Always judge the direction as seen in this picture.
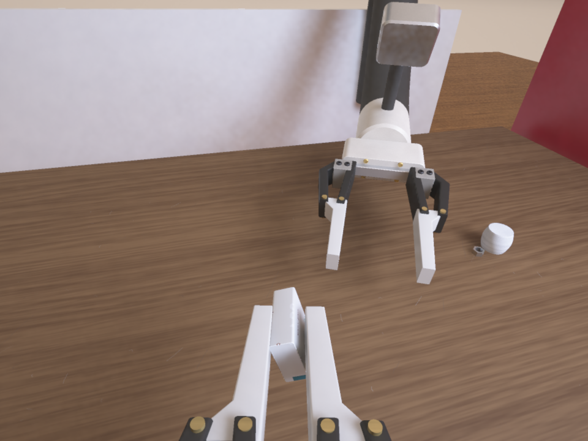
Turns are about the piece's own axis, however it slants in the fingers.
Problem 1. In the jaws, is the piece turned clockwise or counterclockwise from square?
counterclockwise

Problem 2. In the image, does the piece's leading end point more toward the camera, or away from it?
away
